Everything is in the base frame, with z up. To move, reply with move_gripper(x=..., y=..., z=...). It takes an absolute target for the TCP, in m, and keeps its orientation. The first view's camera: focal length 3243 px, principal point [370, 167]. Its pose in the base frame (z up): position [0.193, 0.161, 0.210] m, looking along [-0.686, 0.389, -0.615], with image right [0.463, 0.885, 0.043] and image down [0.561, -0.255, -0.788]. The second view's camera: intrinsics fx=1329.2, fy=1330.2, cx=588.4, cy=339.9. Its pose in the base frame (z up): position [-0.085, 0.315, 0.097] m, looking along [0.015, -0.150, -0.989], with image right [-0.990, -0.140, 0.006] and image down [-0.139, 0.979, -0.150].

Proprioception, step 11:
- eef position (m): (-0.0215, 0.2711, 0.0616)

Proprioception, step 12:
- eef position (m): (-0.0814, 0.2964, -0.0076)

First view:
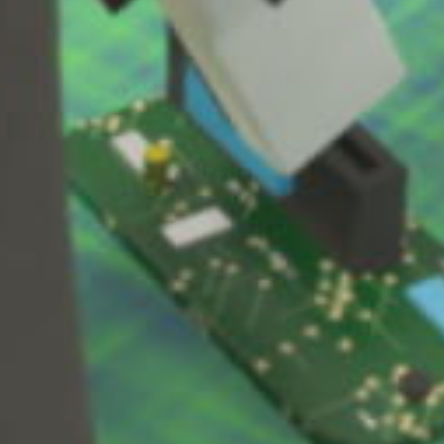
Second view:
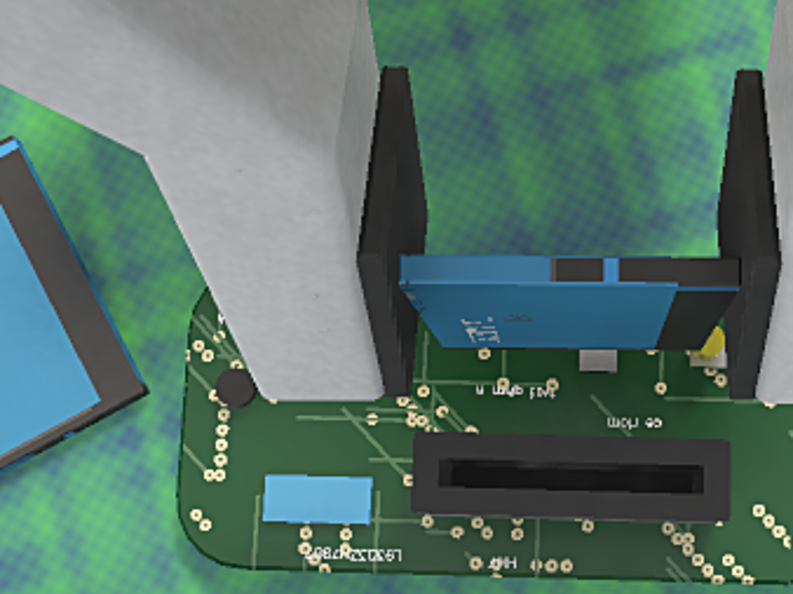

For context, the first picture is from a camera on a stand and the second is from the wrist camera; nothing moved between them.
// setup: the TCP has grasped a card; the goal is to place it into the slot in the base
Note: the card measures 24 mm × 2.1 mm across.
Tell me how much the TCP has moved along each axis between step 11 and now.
(-0.0599, 0.0253, -0.0692)

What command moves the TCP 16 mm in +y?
move_gripper(x=-0.0814, y=0.3124, z=-0.0076)
